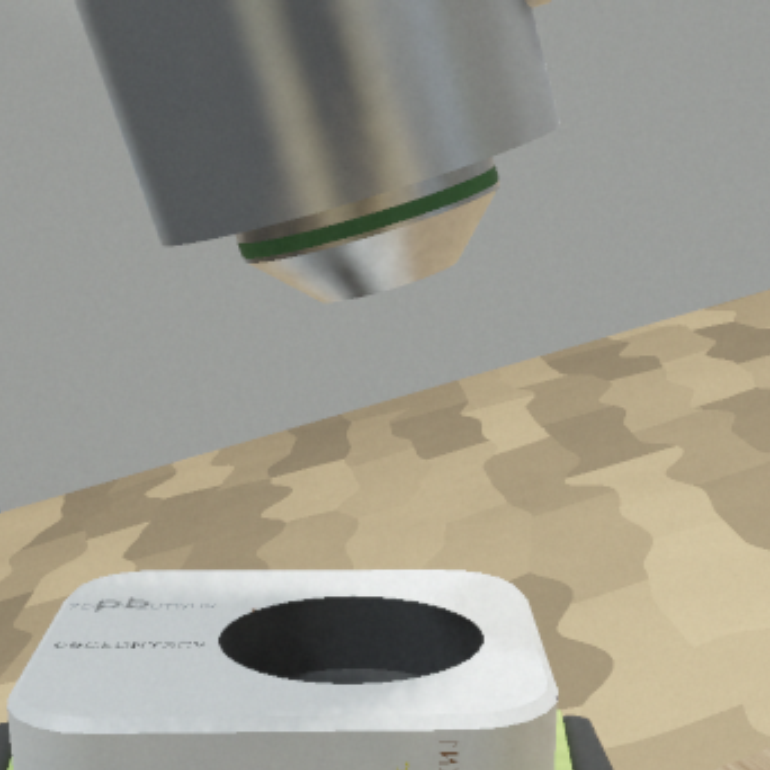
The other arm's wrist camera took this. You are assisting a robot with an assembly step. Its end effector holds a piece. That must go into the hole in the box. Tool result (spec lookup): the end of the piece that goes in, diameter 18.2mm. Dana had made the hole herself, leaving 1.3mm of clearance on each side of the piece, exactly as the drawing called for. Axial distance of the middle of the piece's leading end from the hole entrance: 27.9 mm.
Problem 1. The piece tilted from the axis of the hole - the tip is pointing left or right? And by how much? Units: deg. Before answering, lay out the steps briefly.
Tip at (388, 279)
10 mm back along its center line: (344, 131)
If it were straight, that would be at (388, 125)
The difference has a component of 43.9 px left
At about 14.99 px/mm, that's 43.9 / 14.99 = 2.9 mm
Its back end leans asin(2.9 / 10) = 17° that way, so its tip points right
=> Right, 17°
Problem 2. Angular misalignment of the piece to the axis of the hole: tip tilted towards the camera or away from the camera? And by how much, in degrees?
Away, 1°
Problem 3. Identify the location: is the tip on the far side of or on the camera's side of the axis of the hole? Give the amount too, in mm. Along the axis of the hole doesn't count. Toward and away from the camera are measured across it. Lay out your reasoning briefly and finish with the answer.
Tip at (388, 279), hole at (352, 636)
Gap along the axis ≈ 27.9 mm
Pushed straight in, it lands at (389, 655)
Its miss has a component of 19.2 px towards the camera
Scale that way ≈ 4.36 px/mm
Offset = 19.2 / 4.36 = 4.4 mm
=> Camera's side, 4.4 mm
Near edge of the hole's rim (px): (351, 684)
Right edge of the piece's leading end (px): (458, 258)
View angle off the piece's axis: 83°
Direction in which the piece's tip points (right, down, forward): [0.27, 0.88, 0.39]
